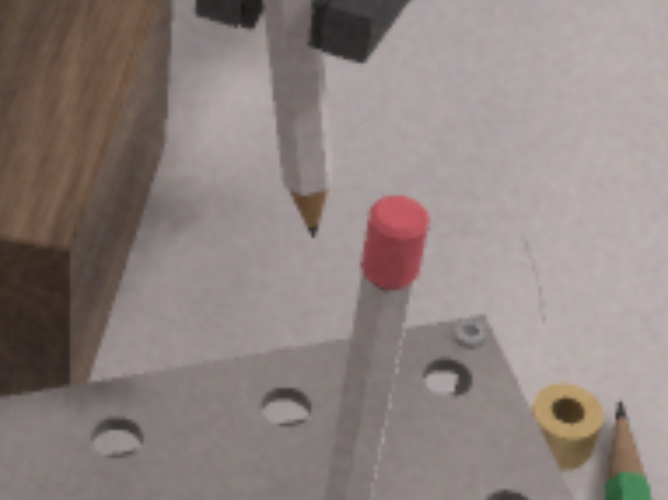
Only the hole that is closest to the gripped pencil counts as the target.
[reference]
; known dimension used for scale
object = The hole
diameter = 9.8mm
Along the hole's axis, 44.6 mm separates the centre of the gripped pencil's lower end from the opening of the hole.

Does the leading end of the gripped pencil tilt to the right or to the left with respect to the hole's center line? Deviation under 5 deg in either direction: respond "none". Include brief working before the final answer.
Leading end at (313, 235)
30 mm back along its center line: (300, 99)
If it were straight, that would be at (330, 108)
The difference has a component of 31.4 px to the left
At about 6.06 px/mm, that's 31.4 / 6.06 = 5.2 mm
Its top leans asin(5.2 / 30) = 10° that way, so its leading end points to the right
Final answer: Right
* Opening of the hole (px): (286, 406)
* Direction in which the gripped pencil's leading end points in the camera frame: [0.07, 0.70, 0.71]
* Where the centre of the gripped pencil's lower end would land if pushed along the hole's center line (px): (291, 397)
